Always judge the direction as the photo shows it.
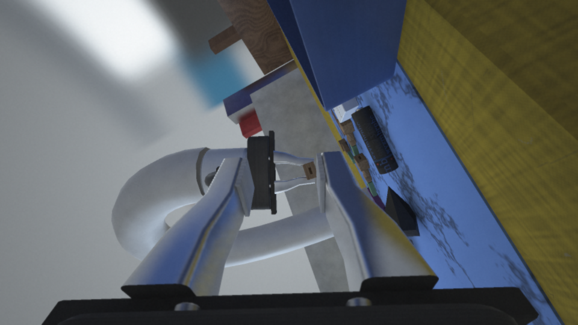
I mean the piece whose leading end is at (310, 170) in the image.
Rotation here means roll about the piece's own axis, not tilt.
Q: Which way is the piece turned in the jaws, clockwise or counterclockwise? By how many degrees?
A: 17° counterclockwise

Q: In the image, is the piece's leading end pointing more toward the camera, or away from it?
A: toward

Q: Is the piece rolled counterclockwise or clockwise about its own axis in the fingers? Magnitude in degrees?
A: 17° counterclockwise
